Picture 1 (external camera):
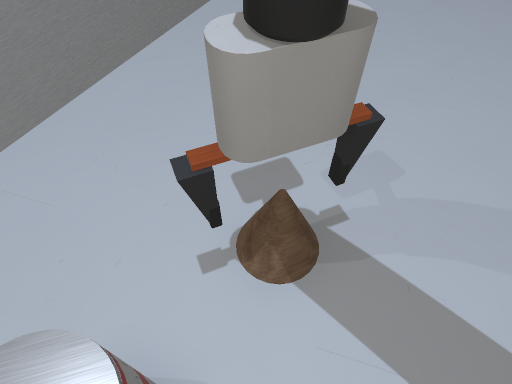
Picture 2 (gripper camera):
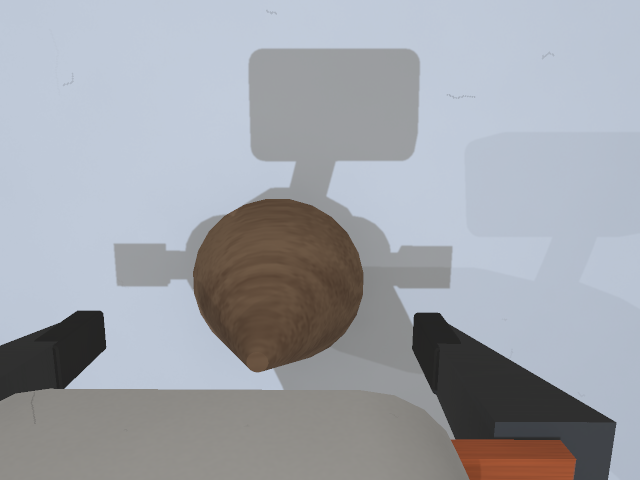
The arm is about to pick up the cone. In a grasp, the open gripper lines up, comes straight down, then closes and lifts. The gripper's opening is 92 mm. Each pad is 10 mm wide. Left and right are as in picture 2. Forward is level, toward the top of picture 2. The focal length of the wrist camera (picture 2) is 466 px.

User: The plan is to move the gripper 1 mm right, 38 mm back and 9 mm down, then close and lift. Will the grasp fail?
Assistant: Yes.

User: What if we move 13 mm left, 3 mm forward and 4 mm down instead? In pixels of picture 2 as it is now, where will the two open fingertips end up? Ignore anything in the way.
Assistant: (69, 317) and (369, 319)
